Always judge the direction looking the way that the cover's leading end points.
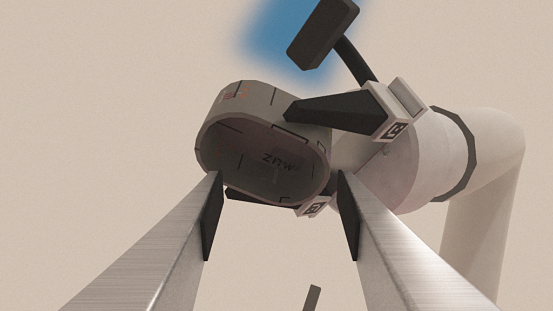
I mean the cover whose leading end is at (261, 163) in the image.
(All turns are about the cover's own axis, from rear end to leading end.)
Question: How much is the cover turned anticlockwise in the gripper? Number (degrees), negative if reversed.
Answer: -8.1

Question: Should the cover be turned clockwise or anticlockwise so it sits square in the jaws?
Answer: Anticlockwise
